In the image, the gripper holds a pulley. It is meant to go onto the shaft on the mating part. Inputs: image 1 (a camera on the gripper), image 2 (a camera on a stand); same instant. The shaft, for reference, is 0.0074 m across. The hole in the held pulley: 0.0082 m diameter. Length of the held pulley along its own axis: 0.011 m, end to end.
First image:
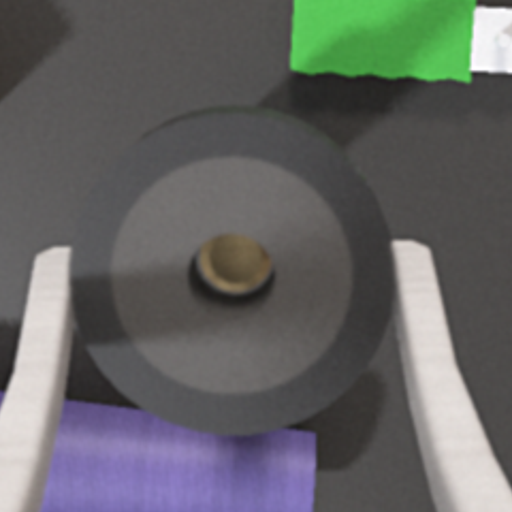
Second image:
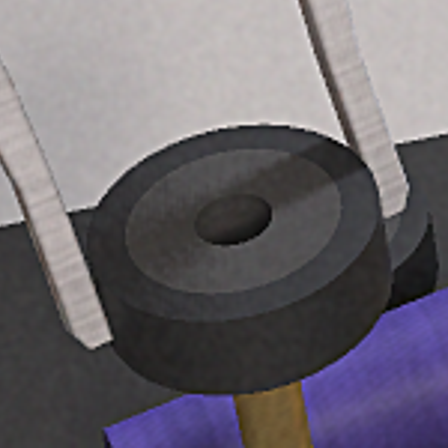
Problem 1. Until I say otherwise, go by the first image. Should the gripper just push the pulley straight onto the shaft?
Yes. It's lined up and straight, so guide it straight on.
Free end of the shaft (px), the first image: (235,257)
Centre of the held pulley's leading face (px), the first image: (235,254)
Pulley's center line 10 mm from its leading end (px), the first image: (231,275)
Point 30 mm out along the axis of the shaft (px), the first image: (221,330)
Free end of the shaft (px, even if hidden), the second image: (248,297)
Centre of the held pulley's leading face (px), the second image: (249,298)
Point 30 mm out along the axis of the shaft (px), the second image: (203,72)
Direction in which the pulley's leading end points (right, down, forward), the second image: [0.11, 0.86, 0.50]
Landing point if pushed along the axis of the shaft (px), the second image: (249,299)
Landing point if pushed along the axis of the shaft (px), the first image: (235,254)
